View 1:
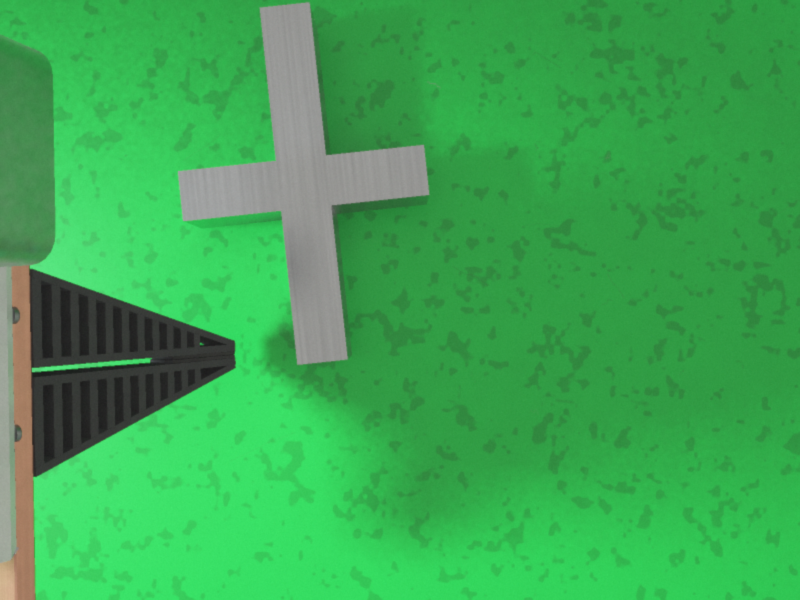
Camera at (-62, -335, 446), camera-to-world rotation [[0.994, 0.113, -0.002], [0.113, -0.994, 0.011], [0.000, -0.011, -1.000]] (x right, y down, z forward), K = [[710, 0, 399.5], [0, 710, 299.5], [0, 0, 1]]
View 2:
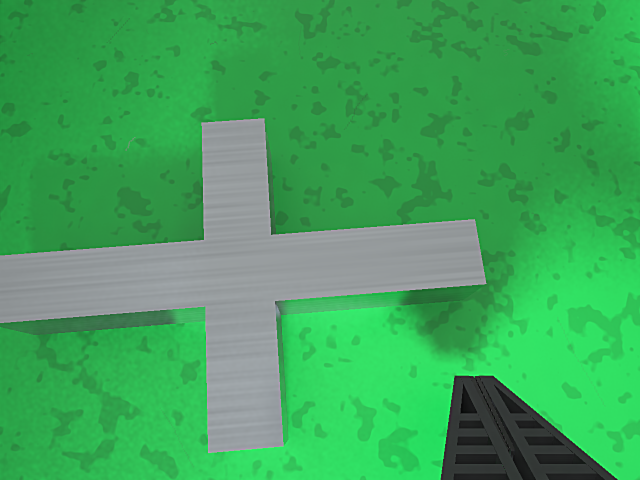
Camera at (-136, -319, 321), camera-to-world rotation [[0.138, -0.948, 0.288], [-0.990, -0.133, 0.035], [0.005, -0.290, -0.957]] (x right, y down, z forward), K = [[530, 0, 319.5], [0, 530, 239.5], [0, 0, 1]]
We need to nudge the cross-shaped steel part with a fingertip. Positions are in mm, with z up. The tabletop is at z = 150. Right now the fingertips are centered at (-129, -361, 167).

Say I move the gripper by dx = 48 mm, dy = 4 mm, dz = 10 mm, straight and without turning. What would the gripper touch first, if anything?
The cross-shaped steel part

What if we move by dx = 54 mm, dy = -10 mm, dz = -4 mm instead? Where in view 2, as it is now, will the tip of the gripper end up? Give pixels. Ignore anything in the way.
(510, 223)

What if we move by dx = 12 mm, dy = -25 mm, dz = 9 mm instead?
(576, 362)

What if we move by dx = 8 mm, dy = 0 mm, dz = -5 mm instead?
(467, 368)

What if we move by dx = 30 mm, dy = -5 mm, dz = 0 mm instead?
(492, 292)
